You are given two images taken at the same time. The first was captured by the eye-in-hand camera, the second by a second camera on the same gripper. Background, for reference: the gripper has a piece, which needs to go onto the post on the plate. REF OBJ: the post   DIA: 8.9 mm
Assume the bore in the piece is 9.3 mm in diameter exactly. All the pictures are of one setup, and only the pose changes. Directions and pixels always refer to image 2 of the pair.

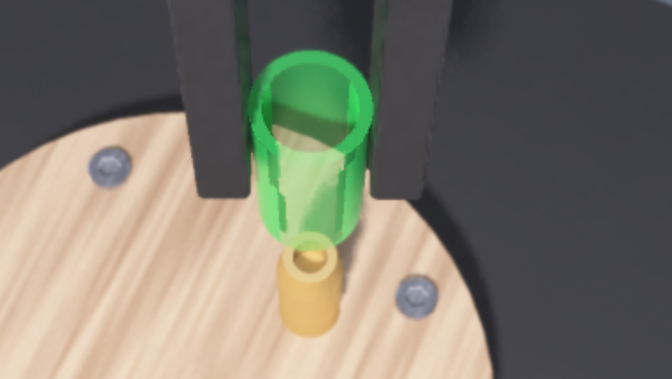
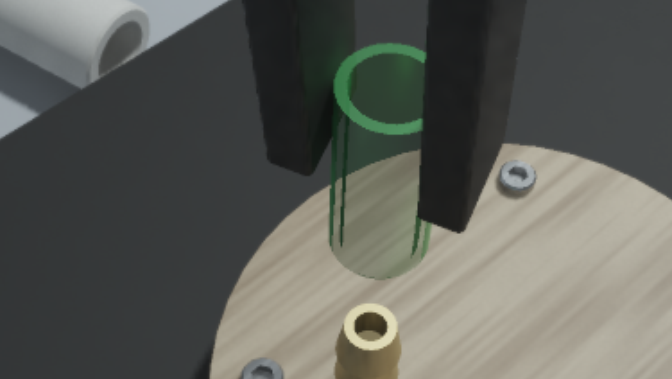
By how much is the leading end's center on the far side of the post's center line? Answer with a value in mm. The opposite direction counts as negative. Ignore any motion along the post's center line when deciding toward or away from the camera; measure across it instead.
0.0
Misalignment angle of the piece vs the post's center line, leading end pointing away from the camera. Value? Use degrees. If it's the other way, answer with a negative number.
0
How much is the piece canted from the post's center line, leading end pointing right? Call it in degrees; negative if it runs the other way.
0
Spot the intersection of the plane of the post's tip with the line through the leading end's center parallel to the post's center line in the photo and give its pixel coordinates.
[370, 326]

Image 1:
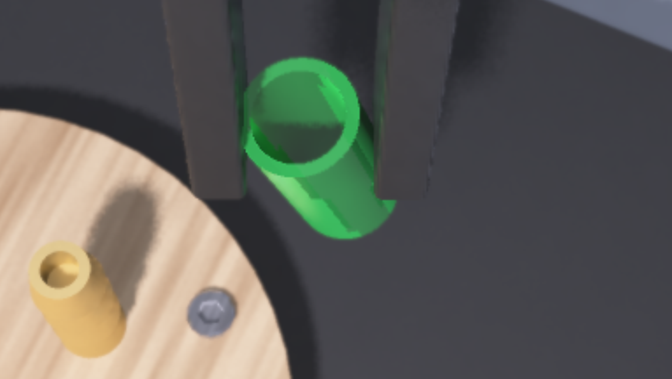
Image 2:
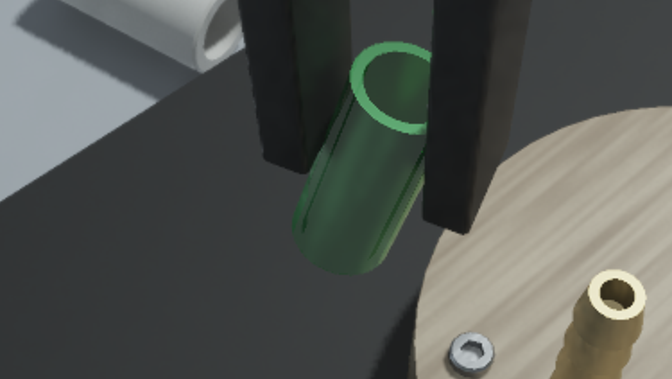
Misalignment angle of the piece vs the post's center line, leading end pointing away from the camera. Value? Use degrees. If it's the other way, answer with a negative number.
-3
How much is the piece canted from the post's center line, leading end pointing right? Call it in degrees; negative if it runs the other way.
-12
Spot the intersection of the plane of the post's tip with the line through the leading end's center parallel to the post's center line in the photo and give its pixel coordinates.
[339, 252]

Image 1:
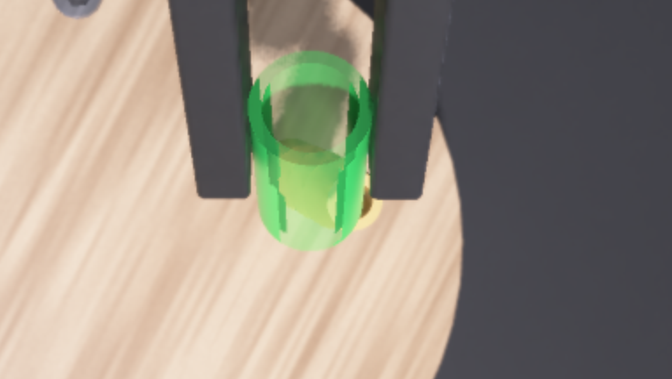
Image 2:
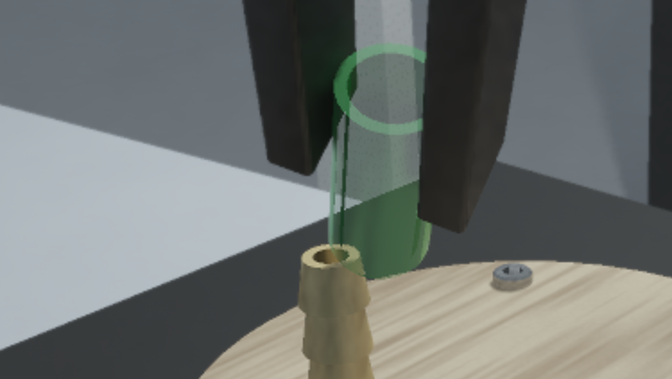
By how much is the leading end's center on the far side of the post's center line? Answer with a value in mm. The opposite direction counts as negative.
-3.0
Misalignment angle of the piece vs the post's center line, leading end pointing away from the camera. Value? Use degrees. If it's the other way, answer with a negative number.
33
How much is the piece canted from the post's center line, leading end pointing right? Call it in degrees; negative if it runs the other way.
-4
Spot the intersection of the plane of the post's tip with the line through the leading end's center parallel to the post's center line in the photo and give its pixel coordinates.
[380, 262]

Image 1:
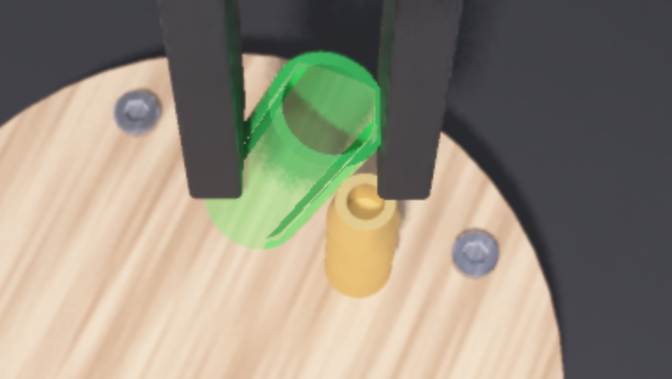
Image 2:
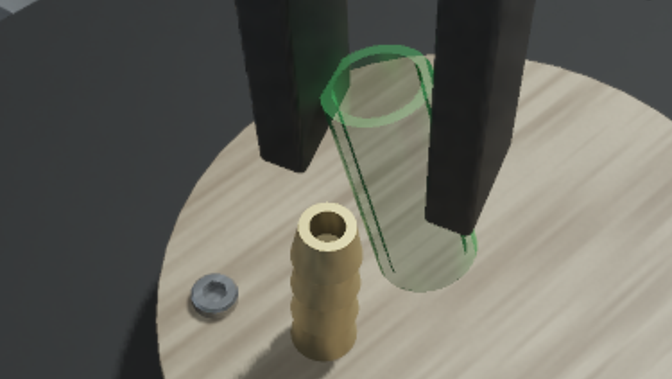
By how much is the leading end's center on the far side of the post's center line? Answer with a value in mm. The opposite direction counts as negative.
-3.5
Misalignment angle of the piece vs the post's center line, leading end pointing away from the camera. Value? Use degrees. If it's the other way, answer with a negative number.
-5
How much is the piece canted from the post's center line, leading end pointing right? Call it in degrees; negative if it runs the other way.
16
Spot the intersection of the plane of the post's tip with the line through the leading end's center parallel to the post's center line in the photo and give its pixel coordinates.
[426, 260]

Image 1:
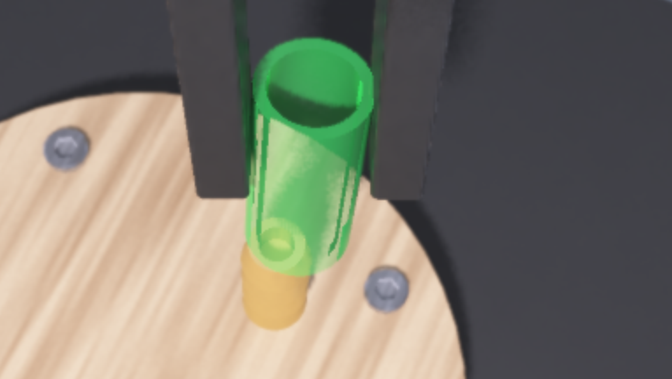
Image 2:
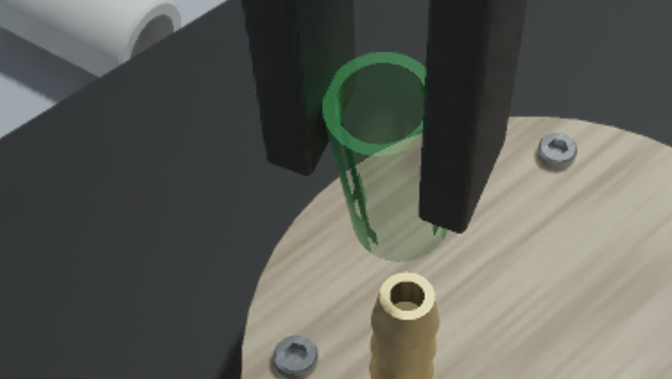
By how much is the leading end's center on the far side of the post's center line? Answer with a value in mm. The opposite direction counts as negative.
3.0
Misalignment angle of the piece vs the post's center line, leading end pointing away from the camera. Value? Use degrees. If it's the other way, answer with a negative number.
11
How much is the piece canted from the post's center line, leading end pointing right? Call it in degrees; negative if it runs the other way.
6
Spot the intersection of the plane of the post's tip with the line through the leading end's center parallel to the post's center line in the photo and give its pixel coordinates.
[398, 274]
